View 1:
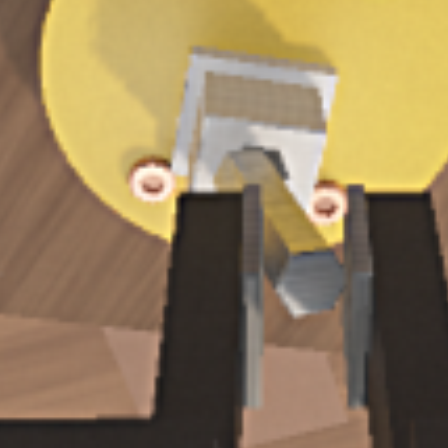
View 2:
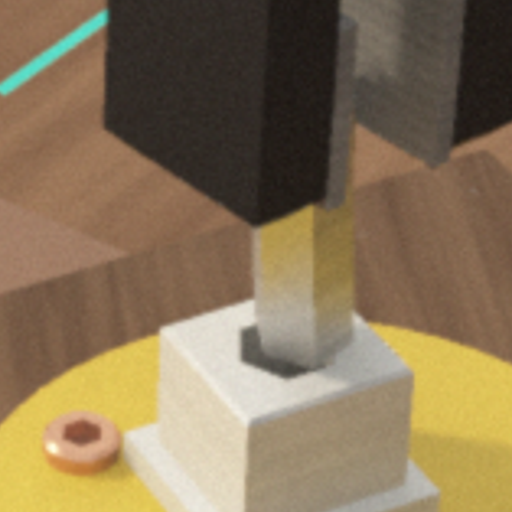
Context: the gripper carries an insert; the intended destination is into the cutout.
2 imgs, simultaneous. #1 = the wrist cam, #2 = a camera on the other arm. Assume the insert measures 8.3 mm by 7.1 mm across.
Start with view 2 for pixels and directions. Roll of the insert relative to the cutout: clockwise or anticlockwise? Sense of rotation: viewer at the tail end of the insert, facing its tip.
anticlockwise

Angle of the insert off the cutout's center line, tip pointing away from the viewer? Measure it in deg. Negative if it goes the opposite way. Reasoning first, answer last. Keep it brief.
If it were straight, the insert would be seen about 53° from end-on
It's seen about 38° from end-on
Its tail end leans 53 - 38 = 15° toward the viewer, so its tip points away from the viewer
So: 15

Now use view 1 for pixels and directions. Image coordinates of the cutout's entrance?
(256,173)

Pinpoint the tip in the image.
(244,175)

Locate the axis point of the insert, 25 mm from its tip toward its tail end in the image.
(301,264)

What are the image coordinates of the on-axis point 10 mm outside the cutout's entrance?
(259,218)

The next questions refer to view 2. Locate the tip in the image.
(304,330)

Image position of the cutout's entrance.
(286,346)

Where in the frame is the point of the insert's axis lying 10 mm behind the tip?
(302,250)

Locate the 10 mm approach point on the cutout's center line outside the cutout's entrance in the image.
(291,244)

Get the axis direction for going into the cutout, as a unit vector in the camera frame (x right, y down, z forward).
[0.00, 0.84, 0.55]

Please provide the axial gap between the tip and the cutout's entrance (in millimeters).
1.1 mm

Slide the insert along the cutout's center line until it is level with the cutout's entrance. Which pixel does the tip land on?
(303,341)

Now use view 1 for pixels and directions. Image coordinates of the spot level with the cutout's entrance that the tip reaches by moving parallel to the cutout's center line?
(243,171)
